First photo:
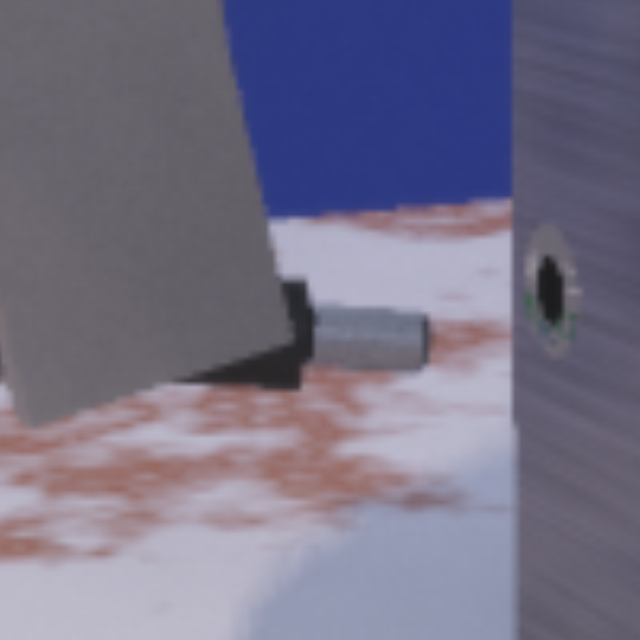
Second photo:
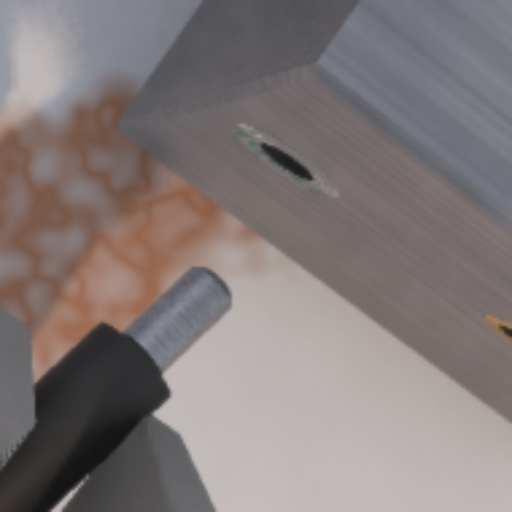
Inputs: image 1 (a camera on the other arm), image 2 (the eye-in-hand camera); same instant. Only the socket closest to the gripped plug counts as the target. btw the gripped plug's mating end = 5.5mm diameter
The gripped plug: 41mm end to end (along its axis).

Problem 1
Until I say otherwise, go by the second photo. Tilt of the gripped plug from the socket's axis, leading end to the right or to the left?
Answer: right

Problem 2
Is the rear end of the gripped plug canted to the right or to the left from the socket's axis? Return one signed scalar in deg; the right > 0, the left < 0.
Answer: -11

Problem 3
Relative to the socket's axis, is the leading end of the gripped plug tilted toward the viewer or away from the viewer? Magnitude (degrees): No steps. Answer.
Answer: 10° away

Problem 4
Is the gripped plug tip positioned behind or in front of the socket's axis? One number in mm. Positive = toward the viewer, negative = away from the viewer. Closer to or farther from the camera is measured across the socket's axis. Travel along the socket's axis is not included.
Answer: -3.5

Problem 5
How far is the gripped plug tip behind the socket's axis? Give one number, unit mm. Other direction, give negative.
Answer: 3.5
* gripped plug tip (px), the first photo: (427, 342)
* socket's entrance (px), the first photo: (551, 290)
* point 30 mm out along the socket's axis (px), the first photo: (226, 322)
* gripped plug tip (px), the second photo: (217, 282)
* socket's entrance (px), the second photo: (286, 161)
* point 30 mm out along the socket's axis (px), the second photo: (100, 426)
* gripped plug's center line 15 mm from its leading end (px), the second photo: (104, 388)
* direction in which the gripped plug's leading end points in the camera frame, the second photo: [0.72, -0.68, 0.13]
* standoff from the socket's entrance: 12.4 mm
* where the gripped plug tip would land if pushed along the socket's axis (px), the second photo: (292, 175)
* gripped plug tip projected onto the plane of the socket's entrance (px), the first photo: (560, 329)
